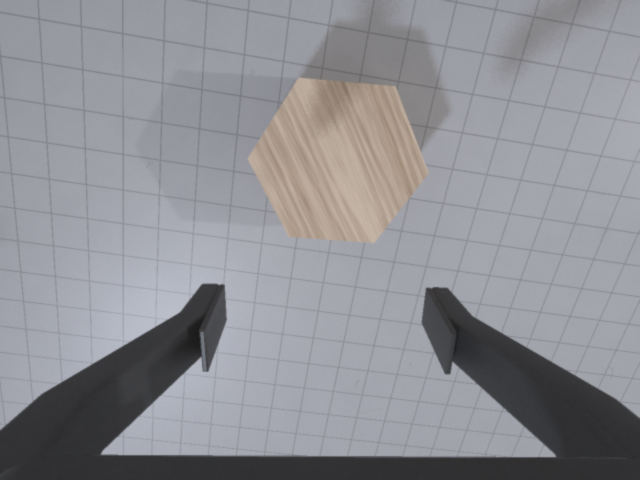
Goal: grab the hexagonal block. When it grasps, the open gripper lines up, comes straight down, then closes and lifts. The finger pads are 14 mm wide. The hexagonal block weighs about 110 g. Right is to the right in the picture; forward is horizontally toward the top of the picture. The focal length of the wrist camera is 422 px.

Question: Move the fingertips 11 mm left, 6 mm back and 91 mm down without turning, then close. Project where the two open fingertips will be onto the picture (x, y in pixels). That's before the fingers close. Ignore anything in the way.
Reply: (238, 230) and (360, 232)

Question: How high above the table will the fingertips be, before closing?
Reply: 21 mm

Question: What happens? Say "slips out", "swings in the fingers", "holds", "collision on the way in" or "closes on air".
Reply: collision on the way in

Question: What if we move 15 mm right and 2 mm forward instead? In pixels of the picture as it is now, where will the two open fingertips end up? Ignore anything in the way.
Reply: (270, 296) and (467, 299)

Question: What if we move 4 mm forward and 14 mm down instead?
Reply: (232, 272) and (414, 275)

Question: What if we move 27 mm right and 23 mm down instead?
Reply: (308, 272) and (478, 275)

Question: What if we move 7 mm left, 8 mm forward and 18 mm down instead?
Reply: (215, 258) and (394, 262)

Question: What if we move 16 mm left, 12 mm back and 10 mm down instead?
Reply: (190, 319) and (370, 322)

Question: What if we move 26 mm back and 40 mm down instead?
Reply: (247, 310) and (396, 312)

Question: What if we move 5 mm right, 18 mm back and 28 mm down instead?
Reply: (254, 308) and (414, 310)

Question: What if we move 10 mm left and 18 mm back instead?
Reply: (201, 349) and (390, 351)
